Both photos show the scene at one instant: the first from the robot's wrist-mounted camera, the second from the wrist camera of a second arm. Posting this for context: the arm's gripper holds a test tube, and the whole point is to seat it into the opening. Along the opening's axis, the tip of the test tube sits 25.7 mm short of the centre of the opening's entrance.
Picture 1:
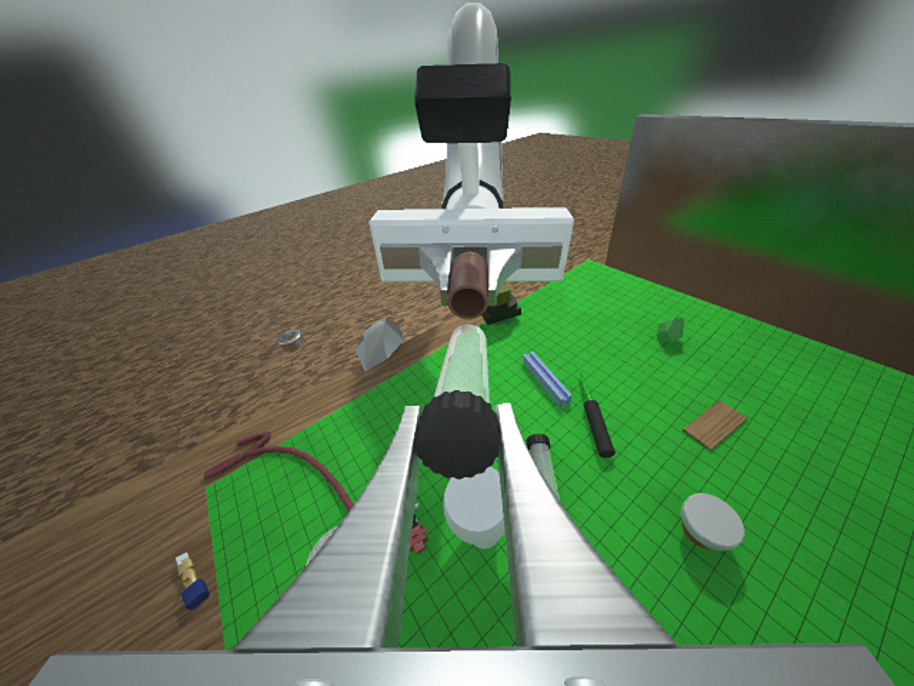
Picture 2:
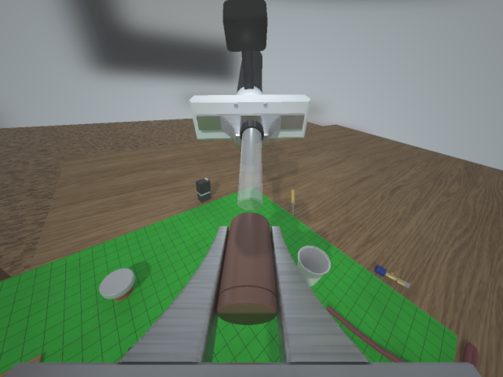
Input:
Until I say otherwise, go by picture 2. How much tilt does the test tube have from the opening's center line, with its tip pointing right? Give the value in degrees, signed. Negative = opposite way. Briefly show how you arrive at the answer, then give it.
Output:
Tip at (250, 205)
50 mm back along its center line: (251, 155)
If it were straight, that would be at (251, 170)
The difference has a component of 0.6 px left
At about 1.09 px/mm, that's 0.6 / 1.09 = 0.6 mm
Its tail end leans asin(0.6 / 50) = 1° that way, so its tip points right
=> 1
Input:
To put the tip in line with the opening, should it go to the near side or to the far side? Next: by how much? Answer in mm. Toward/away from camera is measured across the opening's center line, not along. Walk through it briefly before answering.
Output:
Picture 2: tip at (250, 205), opening at (250, 226)
Picture 1: tip at (468, 340), opening at (467, 303)
Let g be the gap along the axis, d the offset away from picture 2's camera, and s the offset to the right in picture 2
s ≈ -0.6 mm
In picture 2 it looks 14.9 mm out along the axis: 0.75 g - 0.67 d = 14.9
In picture 1 it looks 19.3 mm out along the axis: 0.54 g + 0.84 d + 0.09 s = 19.3
Solving: g = 25.7 mm, d = 6.5 mm
=> 6.5 mm to the near side
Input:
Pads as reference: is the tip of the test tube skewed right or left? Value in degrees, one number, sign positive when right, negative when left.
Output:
-3
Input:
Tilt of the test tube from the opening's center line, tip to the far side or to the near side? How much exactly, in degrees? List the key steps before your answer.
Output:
Tip at (250, 205)
50 mm back along its center line: (251, 155)
If it were straight, that would be at (251, 170)
The difference has a component of 17.0 px to the near side
At about 0.97 px/mm, that's 17.0 / 0.97 = 17.5 mm
Its tail end leans asin(17.5 / 50) = 20° that way, so its tip points to the far side
=> 20 degrees to the far side
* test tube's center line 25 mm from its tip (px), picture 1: (466, 359)
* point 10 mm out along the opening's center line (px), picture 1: (467, 313)
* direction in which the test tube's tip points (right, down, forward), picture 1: [0.05, -0.33, 0.94]
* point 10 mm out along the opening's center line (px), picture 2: (250, 213)
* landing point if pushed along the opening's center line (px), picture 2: (248, 233)
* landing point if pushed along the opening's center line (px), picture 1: (469, 312)
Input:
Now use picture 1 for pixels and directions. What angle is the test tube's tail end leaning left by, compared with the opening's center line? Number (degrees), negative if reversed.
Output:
1
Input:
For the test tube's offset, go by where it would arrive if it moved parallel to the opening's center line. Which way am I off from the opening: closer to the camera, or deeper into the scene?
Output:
Deeper into the scene.
